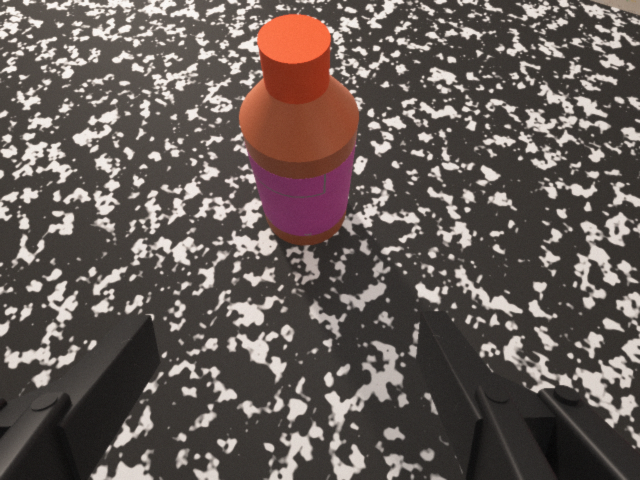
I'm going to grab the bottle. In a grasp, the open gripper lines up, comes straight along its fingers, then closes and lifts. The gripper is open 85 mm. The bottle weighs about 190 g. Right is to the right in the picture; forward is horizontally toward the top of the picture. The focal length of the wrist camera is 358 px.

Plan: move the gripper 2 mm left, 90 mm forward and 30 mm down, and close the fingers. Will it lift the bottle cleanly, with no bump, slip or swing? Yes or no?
Yes
